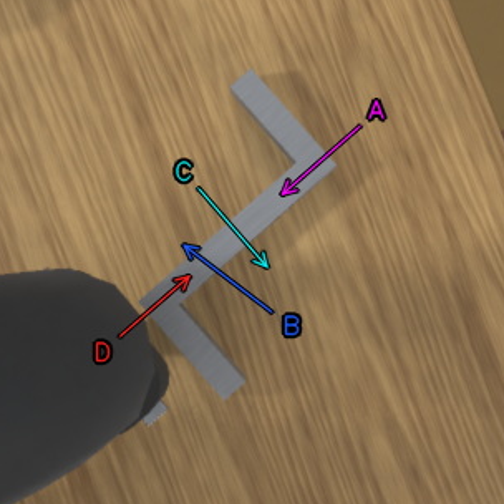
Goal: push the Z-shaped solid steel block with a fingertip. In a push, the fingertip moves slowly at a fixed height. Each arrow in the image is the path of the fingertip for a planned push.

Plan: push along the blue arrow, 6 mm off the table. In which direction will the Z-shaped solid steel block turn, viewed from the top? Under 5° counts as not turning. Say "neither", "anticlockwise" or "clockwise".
clockwise
